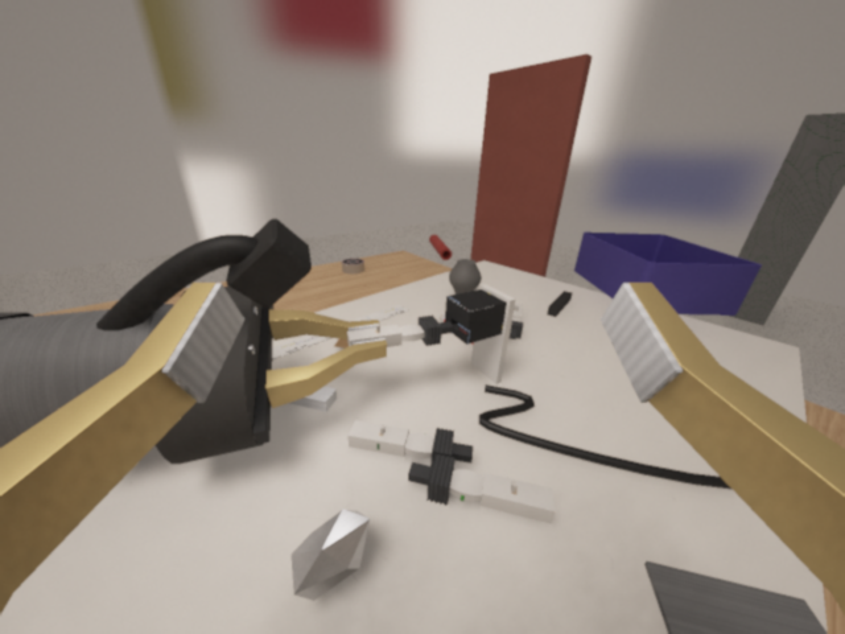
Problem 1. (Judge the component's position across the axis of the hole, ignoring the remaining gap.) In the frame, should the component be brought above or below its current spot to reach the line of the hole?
Above
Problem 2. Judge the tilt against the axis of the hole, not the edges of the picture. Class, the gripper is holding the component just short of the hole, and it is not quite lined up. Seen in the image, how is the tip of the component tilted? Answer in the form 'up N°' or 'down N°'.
down 5.5°
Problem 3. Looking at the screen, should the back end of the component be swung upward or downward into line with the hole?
downward
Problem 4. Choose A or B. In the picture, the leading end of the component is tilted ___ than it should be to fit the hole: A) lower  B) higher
A
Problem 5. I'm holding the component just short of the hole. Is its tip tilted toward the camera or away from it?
Toward the camera.
